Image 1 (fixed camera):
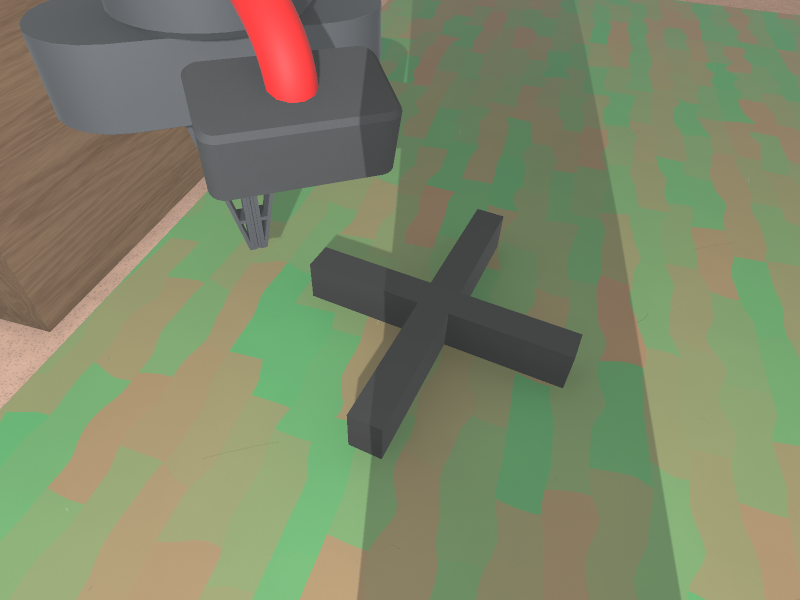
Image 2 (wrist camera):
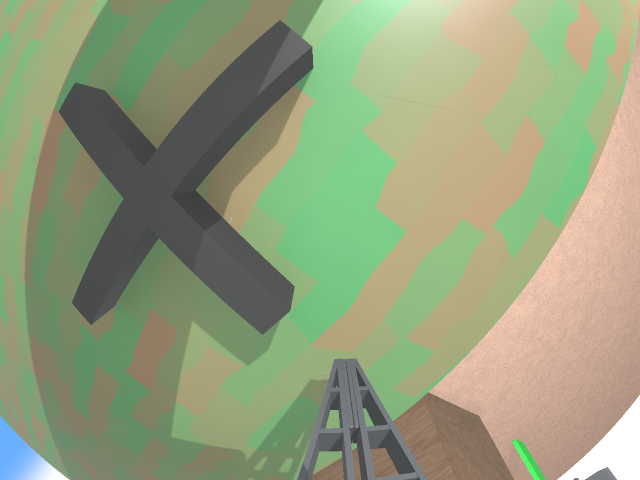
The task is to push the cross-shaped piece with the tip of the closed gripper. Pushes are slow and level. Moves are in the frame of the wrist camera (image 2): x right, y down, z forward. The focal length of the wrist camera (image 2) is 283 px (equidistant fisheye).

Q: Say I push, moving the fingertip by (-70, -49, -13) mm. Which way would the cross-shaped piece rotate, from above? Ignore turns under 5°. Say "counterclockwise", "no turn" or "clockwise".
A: clockwise

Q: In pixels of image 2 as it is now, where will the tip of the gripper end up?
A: (154, 243)

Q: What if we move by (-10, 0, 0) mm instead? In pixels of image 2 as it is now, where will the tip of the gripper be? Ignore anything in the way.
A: (318, 368)
